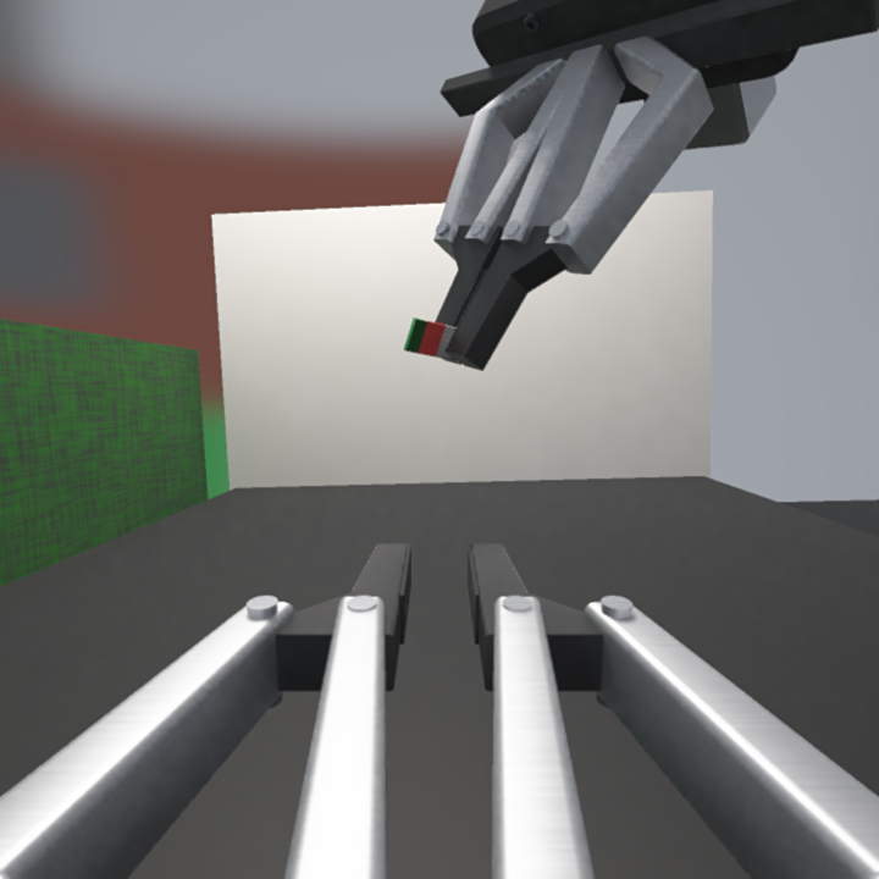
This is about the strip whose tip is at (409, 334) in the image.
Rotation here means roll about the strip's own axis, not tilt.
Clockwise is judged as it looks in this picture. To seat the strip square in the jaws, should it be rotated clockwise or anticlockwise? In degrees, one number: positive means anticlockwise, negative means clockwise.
+8
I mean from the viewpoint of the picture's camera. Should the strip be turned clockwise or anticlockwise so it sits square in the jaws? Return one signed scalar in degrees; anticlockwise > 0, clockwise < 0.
+8
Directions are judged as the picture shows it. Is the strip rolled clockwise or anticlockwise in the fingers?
clockwise
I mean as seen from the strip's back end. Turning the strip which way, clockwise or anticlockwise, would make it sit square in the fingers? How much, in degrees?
clockwise, 8 degrees
